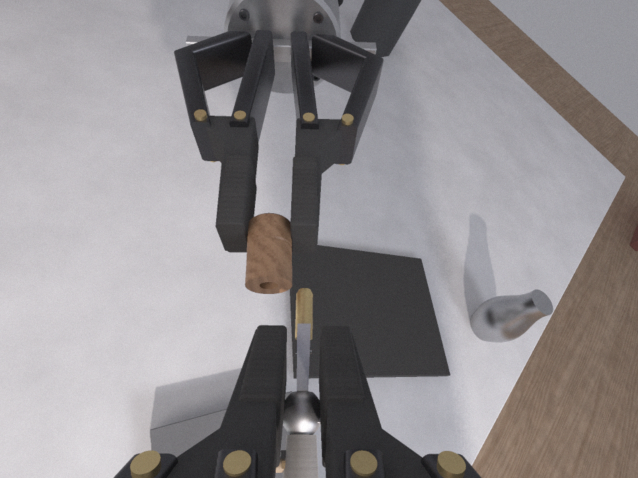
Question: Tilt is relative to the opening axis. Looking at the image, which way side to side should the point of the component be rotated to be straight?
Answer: Left
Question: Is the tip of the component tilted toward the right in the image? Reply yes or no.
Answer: yes
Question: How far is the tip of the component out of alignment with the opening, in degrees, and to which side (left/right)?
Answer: 3 degrees, right
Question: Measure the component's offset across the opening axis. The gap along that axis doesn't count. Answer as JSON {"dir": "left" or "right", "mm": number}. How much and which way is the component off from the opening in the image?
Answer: {"dir": "right", "mm": 12}
